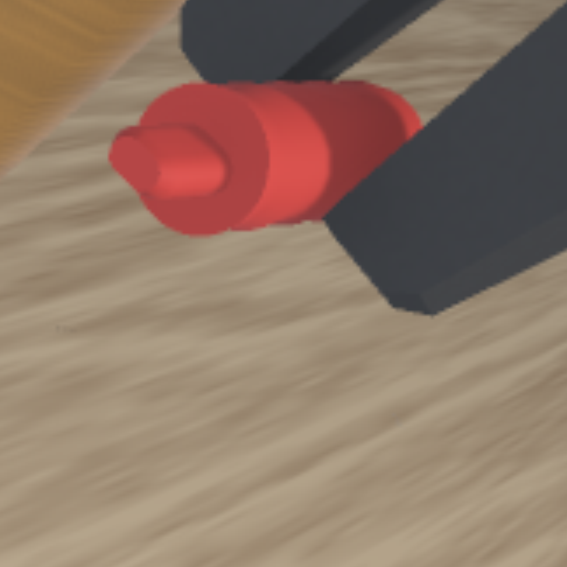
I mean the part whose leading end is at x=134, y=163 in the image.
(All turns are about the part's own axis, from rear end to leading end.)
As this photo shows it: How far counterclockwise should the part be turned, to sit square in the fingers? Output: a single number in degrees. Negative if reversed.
-4

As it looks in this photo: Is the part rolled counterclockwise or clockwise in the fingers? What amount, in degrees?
counterclockwise, 4 degrees
